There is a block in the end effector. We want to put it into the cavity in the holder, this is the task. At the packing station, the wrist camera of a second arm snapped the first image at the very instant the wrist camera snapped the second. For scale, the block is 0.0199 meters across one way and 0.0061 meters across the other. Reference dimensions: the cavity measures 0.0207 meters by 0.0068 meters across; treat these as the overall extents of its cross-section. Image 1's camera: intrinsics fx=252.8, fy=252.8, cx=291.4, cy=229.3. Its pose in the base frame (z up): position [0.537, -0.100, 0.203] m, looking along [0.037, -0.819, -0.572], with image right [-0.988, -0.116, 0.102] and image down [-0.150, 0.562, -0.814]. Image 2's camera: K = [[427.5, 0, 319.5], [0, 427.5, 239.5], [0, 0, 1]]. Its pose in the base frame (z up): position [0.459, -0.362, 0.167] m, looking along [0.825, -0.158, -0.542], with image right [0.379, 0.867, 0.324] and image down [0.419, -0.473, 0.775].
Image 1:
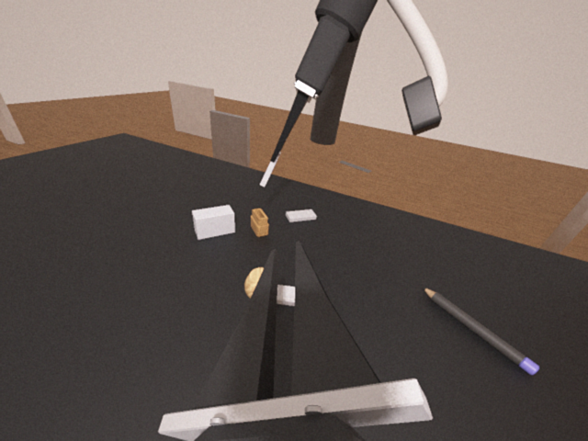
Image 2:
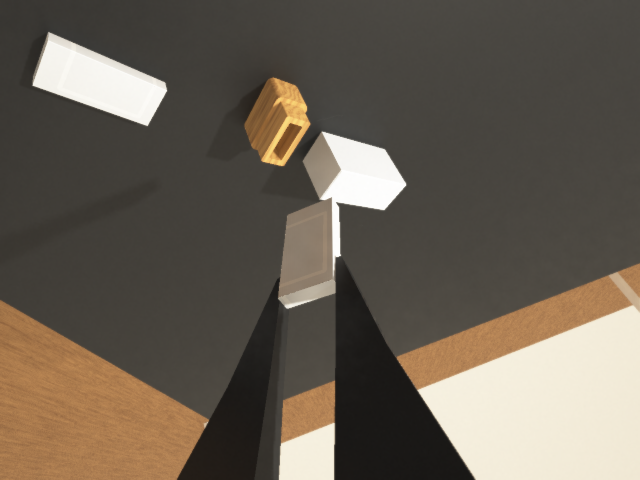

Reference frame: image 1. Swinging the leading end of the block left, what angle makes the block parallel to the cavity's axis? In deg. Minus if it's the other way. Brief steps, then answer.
Leading end at [263, 183]
20 mm back along its center line: [270, 169]
If it were straight, that would be at [263, 168]
The difference has a component of 6.3 px right
At about 0.83 px/mm, that's 6.3 / 0.83 = 7.6 mm
Its back end leans asin(7.6 / 20) = 22° that way, so its leading end points left
Answer: -22
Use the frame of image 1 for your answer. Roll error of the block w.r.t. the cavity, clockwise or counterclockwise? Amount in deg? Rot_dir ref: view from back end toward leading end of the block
32° clockwise
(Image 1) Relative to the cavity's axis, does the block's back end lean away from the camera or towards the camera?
Away
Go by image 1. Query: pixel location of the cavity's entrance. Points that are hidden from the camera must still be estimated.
[259, 213]
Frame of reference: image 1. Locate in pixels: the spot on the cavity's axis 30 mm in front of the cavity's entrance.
[260, 193]
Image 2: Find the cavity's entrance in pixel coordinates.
[285, 142]
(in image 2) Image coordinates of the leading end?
[312, 211]
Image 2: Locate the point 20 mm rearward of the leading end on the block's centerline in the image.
[311, 246]
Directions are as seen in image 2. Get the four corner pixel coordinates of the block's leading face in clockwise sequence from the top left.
[287, 215], [332, 196], [339, 208], [294, 225]
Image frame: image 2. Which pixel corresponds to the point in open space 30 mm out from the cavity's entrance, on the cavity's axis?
[305, 189]
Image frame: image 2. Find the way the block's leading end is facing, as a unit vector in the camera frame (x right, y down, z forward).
[0.01, -0.66, 0.75]
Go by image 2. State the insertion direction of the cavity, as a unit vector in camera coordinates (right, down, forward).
[-0.32, -0.78, 0.54]
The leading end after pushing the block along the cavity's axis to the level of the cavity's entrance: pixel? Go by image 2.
[281, 138]
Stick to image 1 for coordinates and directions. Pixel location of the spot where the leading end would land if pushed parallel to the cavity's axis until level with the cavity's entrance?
[262, 214]
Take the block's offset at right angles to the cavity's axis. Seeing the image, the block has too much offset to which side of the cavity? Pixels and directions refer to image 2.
The left
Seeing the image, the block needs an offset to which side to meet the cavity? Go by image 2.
The right
